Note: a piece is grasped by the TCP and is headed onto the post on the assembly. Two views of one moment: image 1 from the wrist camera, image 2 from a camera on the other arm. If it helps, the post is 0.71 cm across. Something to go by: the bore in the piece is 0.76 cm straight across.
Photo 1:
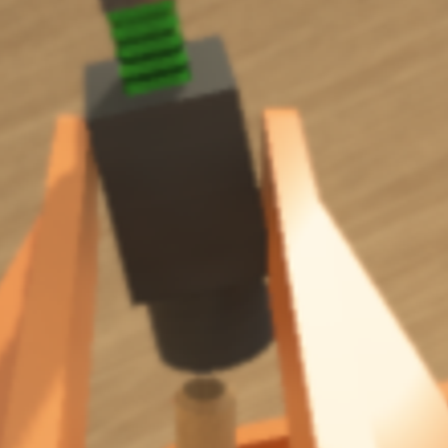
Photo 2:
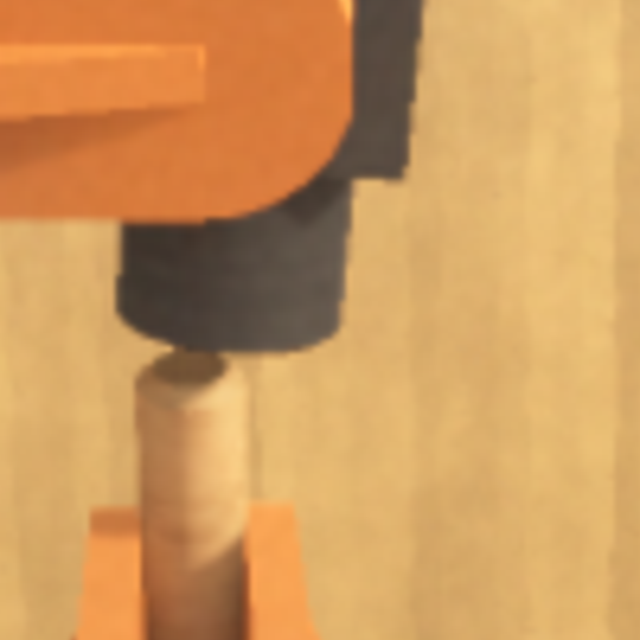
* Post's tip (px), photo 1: (204, 388)
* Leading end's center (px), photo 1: (217, 342)
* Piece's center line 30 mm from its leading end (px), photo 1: (162, 103)
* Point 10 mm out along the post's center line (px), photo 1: (202, 314)
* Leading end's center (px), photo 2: (228, 318)
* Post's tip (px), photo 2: (189, 367)
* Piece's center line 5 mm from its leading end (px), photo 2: (233, 241)
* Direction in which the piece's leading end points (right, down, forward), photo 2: [-0.06, 0.90, 0.43]
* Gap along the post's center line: 5 mm
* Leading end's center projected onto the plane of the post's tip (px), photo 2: (229, 381)
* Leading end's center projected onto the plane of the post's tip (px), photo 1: (218, 374)
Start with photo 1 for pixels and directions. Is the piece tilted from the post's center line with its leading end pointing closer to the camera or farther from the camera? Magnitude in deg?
Closer, 4 degrees
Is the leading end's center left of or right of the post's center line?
Right
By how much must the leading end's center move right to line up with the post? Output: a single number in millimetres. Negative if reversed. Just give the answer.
-2
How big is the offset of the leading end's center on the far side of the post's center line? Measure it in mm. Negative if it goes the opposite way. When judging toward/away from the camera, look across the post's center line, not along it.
+3
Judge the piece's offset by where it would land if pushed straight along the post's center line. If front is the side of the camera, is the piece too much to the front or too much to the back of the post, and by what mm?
Too much to the back, 3 mm.
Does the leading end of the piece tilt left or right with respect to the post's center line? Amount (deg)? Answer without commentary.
Right, 10 degrees
